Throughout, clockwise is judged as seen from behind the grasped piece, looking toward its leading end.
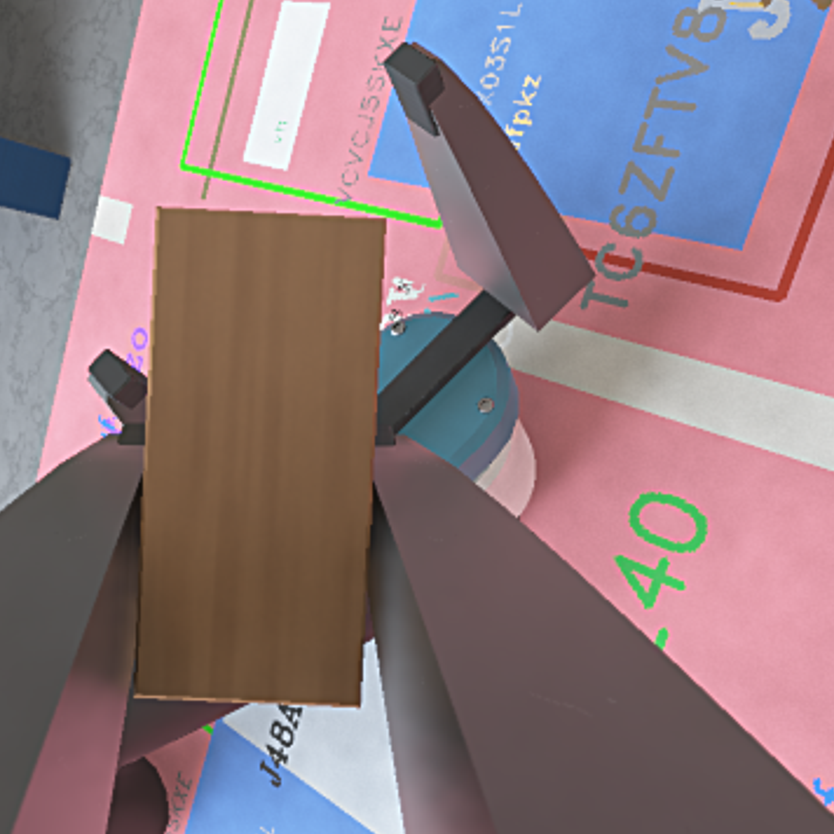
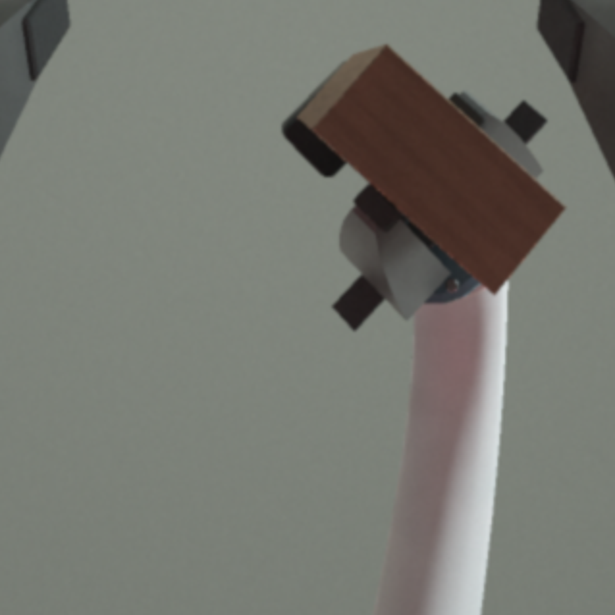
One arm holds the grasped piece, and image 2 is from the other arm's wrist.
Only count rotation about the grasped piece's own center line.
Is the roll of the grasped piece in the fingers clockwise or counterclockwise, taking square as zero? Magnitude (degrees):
2.5° clockwise

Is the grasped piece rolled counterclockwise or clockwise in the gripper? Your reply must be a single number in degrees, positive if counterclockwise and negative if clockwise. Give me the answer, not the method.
-2.5
